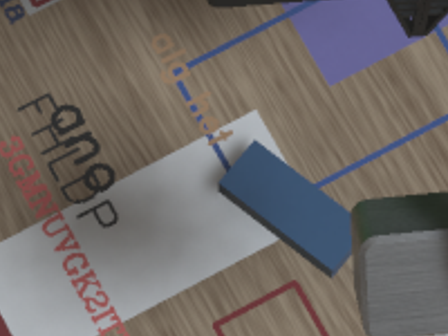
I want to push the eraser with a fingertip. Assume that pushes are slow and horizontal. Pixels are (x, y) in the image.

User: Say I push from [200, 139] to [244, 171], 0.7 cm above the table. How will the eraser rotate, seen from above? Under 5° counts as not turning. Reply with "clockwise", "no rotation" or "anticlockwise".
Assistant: no rotation
